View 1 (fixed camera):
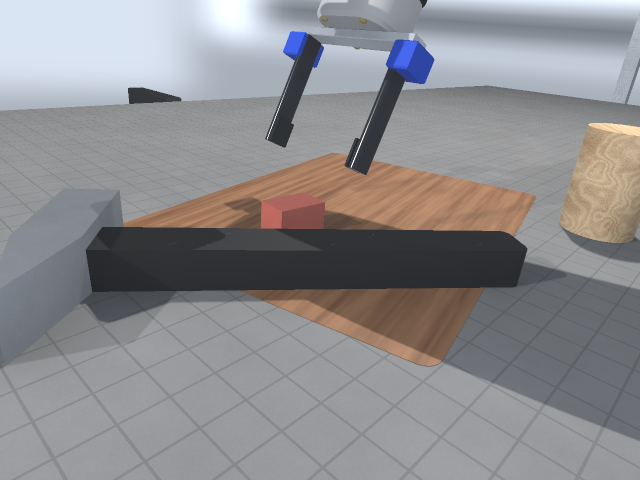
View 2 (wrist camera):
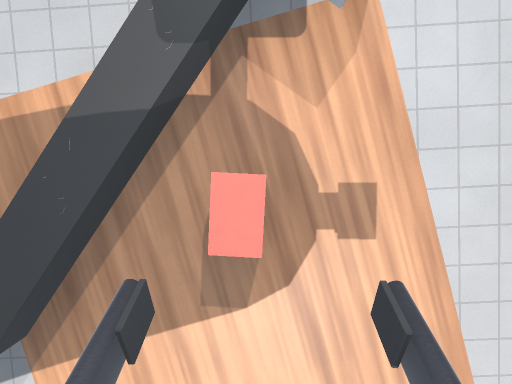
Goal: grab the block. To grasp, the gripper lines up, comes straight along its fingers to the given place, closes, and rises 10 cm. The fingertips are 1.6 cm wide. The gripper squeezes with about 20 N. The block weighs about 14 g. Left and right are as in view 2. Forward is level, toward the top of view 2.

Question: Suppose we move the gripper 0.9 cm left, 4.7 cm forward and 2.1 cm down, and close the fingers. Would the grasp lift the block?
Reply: No.

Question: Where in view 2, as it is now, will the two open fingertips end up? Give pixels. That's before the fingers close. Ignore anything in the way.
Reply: (146, 157) and (332, 157)

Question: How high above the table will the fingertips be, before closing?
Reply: 2.3 cm

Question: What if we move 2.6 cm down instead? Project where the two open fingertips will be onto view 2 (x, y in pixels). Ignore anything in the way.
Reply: (175, 270) and (349, 271)

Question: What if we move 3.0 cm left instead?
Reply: (62, 294) and (282, 296)
